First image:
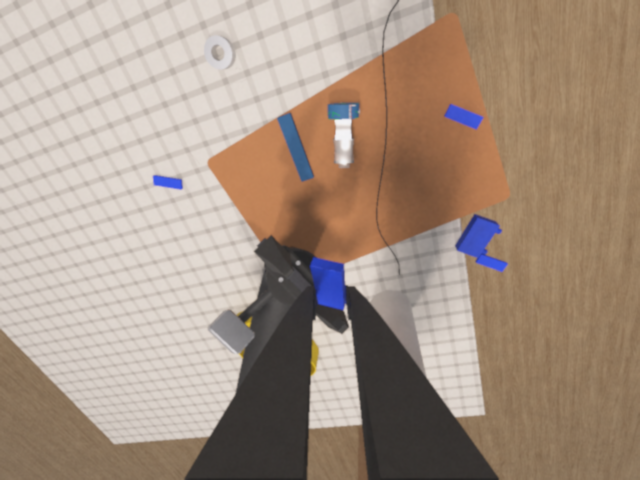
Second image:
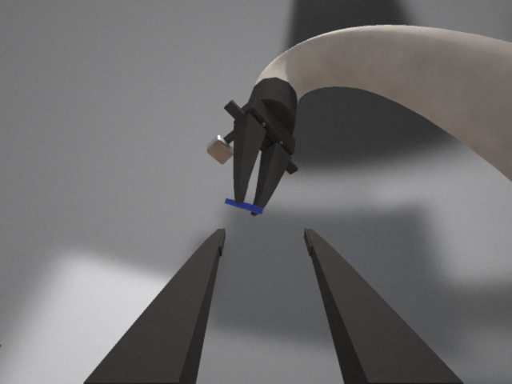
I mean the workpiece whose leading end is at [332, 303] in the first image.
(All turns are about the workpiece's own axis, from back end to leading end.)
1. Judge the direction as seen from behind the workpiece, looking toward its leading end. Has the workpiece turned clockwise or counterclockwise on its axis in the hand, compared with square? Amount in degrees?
clockwise, 17°
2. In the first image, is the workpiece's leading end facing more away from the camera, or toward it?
away
